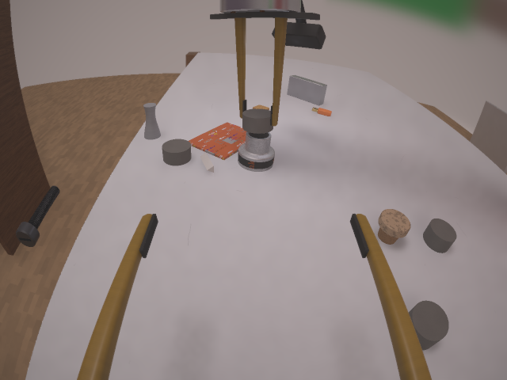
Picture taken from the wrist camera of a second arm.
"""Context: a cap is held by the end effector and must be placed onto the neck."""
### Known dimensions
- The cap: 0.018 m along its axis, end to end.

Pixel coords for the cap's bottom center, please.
(257, 127)

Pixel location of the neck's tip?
(258, 133)

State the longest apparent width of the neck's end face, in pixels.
24

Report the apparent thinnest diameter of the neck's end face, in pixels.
10

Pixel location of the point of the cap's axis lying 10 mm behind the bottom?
(258, 119)

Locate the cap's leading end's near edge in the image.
(257, 133)

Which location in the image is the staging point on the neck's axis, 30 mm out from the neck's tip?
(261, 110)

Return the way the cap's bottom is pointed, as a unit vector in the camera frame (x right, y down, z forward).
[-0.01, 0.82, 0.57]

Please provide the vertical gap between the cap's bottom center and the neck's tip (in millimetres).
7

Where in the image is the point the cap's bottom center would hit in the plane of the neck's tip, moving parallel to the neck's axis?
(257, 133)

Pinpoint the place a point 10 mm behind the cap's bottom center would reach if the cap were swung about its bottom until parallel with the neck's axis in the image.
(258, 120)

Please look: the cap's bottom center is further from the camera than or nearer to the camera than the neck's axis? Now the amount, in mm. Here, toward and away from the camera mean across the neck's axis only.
Unclear from this view: probably between 1 mm nearer and 11 mm further. A closer look or another angle would help.

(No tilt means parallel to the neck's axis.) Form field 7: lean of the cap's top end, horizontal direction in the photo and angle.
Left, 5°
